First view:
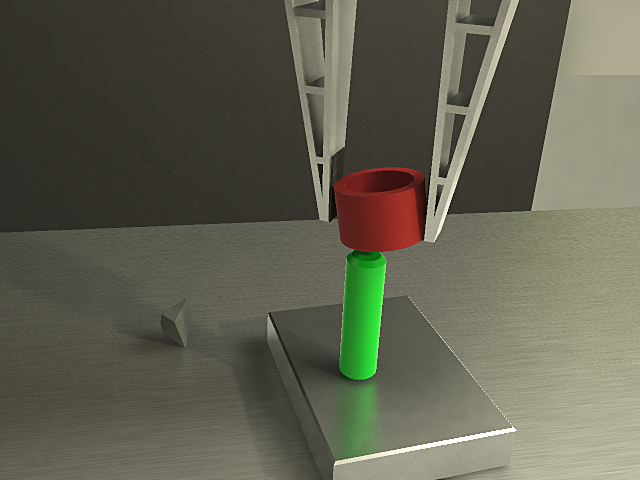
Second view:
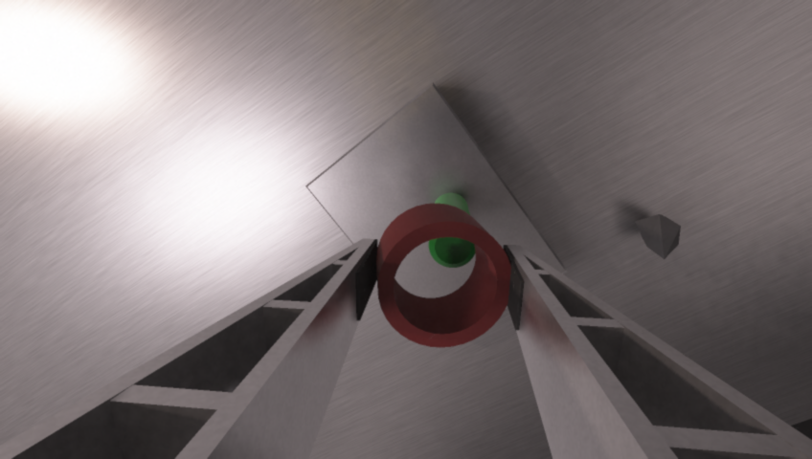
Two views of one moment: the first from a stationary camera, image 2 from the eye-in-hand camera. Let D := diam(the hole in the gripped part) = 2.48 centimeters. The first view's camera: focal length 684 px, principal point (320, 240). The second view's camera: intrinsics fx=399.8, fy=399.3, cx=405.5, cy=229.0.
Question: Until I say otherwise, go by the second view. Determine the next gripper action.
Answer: Swing the gripped part's tail end 10 degrees left, pivoting on its leading end. Move the gripped part 5.8 mm right. Then guide it straight on.
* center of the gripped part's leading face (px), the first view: (383, 234)
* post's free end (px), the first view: (366, 254)
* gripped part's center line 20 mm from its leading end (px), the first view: (378, 182)
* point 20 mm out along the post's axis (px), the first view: (370, 205)
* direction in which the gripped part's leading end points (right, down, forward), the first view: [0.12, 0.92, 0.37]
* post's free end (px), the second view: (452, 247)
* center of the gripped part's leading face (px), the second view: (433, 258)
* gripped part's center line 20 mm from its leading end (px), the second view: (445, 286)
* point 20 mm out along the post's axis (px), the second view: (454, 271)
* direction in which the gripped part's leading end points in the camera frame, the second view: [-0.08, -0.27, 0.96]
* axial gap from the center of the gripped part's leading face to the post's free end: 9.3 mm
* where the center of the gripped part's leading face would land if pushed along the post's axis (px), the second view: (433, 248)
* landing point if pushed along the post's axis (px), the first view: (381, 256)
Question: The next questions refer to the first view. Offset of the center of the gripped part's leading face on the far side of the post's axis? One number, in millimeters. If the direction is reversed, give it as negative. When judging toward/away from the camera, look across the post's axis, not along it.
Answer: -1.0
